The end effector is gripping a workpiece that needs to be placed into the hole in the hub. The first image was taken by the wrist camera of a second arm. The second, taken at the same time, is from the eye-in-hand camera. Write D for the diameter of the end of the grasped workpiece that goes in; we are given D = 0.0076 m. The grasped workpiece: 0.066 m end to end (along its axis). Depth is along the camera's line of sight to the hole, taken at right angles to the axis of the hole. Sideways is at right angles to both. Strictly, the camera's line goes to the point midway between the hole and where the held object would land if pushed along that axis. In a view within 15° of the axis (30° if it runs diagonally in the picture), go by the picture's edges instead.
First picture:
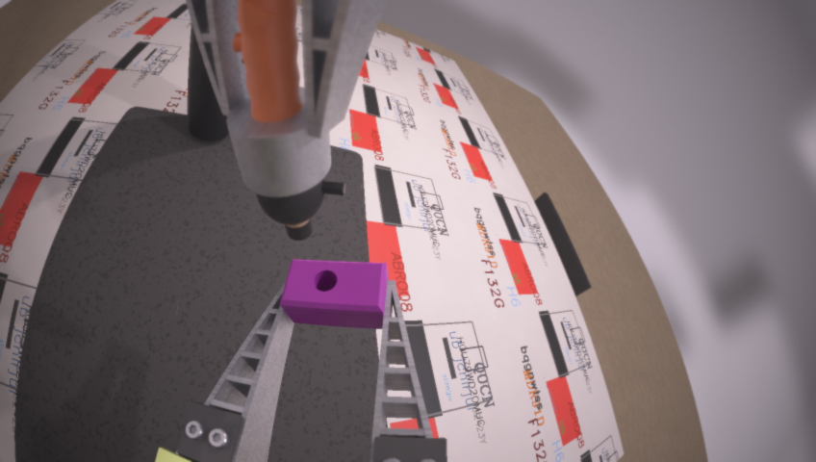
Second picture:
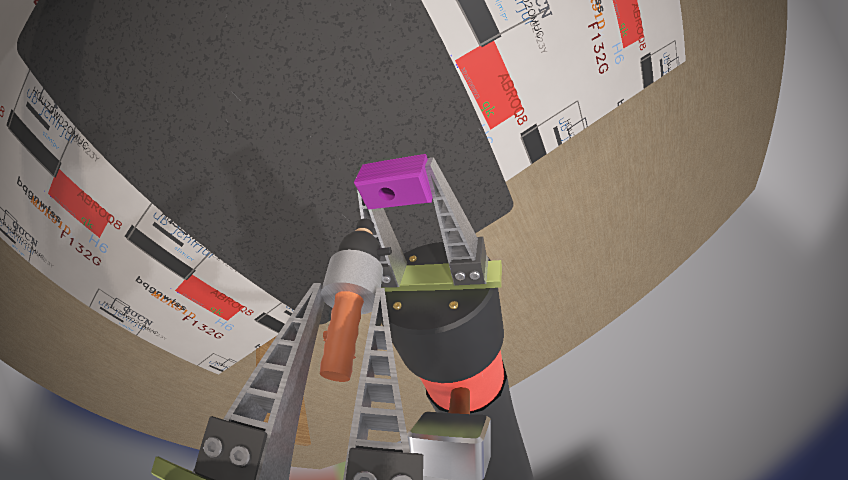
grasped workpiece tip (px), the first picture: (299, 230)
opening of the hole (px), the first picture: (325, 280)
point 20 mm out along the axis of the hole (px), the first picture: (309, 243)
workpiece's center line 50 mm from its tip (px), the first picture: (270, 49)
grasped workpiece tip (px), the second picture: (366, 224)
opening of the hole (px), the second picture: (386, 194)
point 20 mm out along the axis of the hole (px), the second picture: (375, 224)
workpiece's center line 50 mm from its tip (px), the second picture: (343, 331)
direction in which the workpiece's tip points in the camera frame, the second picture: [0.03, -0.71, 0.70]
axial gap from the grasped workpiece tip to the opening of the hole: 22.3 mm
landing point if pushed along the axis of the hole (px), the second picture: (379, 190)
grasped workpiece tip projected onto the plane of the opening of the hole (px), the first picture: (318, 273)

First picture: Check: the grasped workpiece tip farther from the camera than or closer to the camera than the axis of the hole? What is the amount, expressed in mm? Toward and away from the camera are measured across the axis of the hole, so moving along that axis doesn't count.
farther, 3.7 mm

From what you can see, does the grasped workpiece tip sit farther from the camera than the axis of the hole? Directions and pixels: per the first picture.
yes

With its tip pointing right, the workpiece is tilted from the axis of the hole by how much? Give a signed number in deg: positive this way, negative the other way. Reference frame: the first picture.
-6

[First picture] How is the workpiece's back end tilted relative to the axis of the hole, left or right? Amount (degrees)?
right, 6°

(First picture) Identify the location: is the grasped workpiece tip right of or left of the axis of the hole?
left

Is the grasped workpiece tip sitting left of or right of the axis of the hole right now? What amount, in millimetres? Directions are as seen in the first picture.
left, 1.2 mm

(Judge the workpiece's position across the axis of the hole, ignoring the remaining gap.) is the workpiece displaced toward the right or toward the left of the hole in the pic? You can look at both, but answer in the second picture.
toward the left

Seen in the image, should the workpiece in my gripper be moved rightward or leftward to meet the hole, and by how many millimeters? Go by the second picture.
Rightward, 3.9 mm

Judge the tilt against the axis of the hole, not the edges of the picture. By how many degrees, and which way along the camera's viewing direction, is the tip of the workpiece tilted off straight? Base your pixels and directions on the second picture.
4° away from the camera

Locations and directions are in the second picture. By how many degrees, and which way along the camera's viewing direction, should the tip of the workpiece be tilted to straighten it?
4° toward the camera
